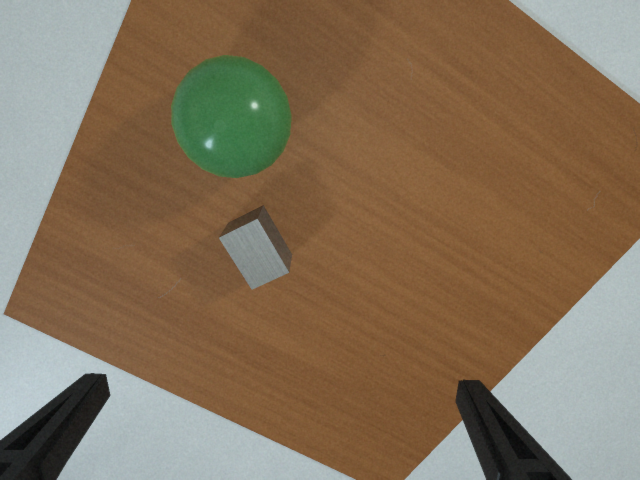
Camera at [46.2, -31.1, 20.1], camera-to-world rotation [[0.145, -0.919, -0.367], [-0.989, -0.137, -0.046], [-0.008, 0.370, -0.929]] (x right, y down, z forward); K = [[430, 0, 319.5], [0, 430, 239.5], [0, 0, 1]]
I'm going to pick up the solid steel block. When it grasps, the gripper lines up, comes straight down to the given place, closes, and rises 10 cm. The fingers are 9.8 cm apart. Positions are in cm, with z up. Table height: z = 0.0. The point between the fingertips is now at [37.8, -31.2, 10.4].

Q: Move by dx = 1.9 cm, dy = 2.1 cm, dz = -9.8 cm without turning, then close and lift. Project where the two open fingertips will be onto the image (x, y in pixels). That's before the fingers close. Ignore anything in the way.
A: [158, 207] and [364, 210]

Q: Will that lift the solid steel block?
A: No.

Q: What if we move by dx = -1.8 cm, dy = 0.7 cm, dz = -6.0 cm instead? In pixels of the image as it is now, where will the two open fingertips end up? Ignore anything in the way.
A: [159, 318] and [388, 322]
